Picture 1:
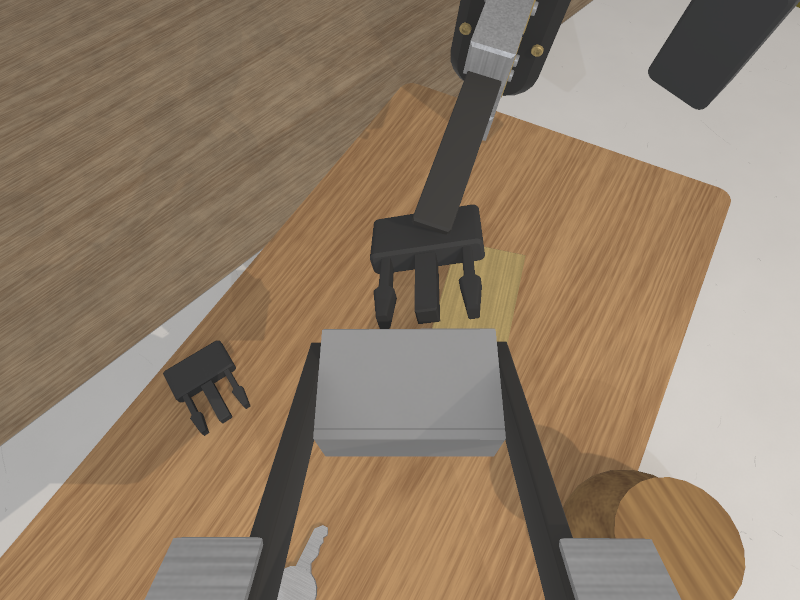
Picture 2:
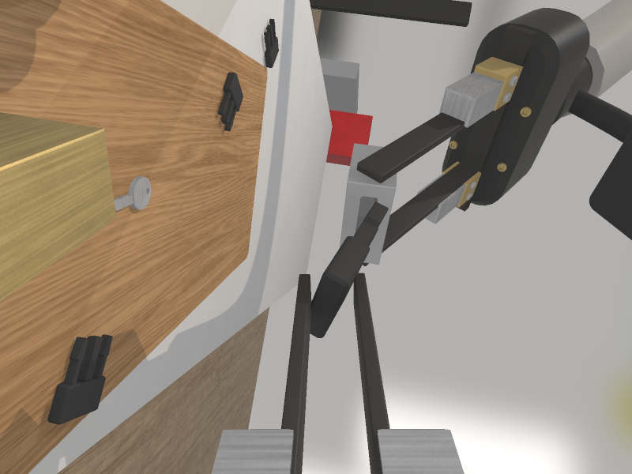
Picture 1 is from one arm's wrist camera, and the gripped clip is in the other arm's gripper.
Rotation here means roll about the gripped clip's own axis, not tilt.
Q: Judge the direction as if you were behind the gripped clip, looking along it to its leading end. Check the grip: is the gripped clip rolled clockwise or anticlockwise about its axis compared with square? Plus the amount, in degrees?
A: clockwise, 17°
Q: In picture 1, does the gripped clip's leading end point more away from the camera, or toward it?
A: toward
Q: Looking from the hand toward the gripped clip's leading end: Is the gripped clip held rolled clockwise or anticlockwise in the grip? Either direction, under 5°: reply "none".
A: clockwise
